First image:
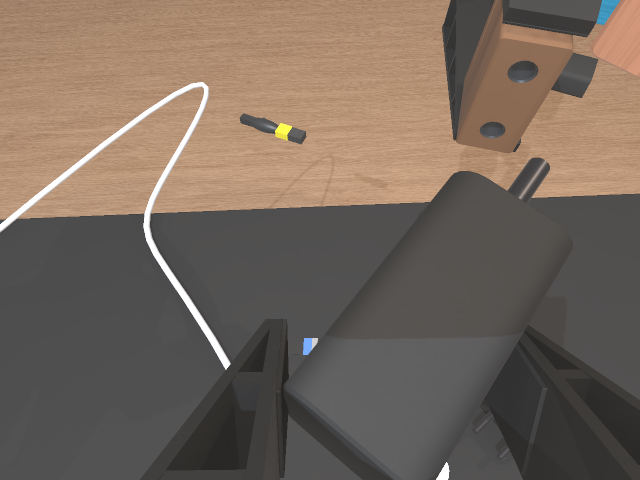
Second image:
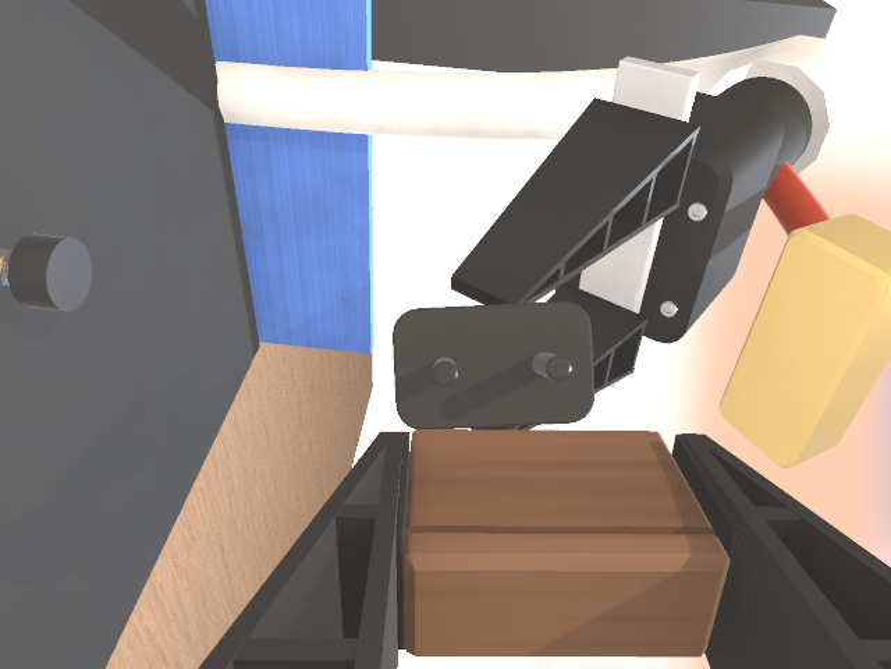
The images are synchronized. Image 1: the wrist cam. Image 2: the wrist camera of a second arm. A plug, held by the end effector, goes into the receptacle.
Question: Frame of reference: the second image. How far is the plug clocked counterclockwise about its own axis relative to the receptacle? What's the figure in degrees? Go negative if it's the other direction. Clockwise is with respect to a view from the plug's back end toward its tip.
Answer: -4
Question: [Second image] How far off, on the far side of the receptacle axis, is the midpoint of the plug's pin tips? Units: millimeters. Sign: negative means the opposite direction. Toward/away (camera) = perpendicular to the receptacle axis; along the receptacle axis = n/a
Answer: -5.2
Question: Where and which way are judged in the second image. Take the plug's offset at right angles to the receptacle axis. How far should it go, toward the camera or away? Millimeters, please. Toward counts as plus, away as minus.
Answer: -5.2 mm
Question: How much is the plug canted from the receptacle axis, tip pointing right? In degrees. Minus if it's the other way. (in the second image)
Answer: +5
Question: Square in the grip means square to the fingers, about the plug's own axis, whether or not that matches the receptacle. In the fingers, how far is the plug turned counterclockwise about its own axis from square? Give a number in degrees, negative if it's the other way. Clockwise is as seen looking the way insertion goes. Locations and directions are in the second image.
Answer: -4
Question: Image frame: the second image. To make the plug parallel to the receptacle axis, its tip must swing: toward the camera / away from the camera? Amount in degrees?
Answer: 24 deg away
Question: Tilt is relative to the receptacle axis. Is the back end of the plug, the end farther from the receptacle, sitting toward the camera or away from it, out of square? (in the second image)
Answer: Away from it
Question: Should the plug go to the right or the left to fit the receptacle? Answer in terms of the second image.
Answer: It should go to the right.
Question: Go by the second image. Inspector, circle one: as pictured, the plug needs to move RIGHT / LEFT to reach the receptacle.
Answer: Right
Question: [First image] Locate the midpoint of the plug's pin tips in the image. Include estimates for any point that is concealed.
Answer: (518, 189)
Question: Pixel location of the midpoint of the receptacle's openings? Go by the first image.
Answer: (506, 103)
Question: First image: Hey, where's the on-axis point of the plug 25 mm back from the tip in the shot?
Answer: (460, 272)
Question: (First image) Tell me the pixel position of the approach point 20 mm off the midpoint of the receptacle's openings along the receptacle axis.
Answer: (501, 172)
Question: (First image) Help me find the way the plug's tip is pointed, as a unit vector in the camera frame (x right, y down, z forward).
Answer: [0.62, -0.69, 0.37]
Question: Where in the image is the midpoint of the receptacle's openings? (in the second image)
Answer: (533, 475)
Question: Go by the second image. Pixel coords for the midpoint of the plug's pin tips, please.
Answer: (502, 371)
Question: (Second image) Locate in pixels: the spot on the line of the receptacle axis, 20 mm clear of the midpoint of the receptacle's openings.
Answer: (516, 401)
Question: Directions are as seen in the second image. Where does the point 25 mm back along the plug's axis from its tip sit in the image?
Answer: (491, 364)
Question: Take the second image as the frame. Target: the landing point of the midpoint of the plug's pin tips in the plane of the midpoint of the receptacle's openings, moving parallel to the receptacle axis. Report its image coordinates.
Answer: (516, 446)
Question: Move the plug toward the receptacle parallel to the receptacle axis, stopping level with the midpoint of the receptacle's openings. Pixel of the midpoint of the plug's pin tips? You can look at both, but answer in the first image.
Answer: (522, 114)
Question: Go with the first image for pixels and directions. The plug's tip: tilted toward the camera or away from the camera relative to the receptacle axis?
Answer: away
